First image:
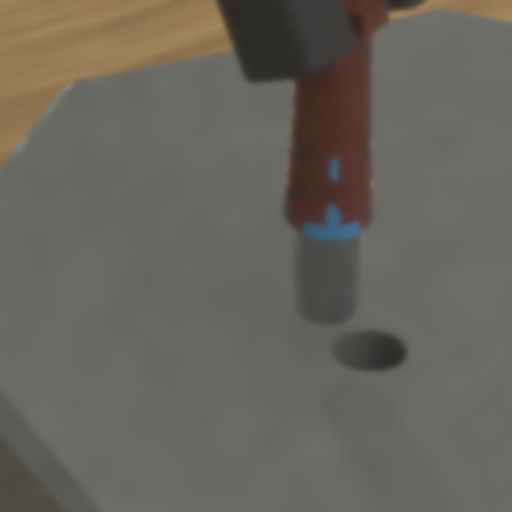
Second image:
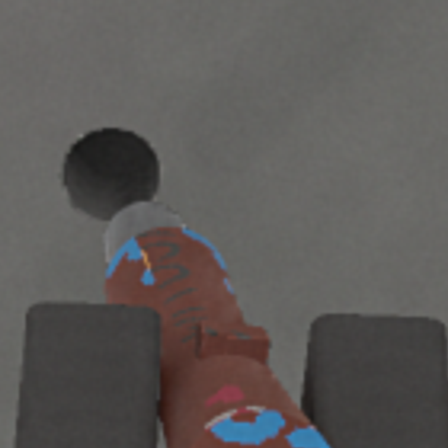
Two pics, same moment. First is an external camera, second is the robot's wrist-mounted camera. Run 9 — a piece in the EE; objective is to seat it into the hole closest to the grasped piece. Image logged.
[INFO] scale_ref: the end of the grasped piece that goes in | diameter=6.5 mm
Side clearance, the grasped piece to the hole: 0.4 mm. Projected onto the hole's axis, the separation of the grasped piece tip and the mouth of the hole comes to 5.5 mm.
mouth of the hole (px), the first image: (369, 349)
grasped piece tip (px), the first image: (325, 304)
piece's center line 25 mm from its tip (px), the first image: (332, 105)
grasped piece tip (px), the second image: (146, 243)
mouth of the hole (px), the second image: (111, 175)
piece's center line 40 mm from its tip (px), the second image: (227, 421)
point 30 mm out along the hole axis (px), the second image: (97, 318)
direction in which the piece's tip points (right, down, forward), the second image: [-0.10, -0.33, 0.94]
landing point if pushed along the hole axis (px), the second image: (147, 219)
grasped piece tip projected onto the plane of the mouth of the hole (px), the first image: (324, 351)
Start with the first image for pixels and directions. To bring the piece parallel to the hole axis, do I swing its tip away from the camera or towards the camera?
towards
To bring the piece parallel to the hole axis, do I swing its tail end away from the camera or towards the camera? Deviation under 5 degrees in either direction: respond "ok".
away
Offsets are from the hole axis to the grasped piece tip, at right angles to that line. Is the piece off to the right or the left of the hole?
It's off to the left.
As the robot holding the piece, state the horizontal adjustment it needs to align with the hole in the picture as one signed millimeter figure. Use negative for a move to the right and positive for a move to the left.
-4 mm
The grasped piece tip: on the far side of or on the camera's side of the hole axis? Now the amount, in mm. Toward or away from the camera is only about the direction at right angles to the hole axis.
camera's side, 1 mm
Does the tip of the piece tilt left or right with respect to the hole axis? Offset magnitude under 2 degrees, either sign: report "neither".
neither
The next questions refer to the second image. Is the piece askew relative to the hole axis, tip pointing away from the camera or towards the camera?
away
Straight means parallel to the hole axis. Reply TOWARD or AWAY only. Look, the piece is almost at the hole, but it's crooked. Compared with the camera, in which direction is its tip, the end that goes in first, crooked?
AWAY
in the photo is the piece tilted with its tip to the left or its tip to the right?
left
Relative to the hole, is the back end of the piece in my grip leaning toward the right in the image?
Yes
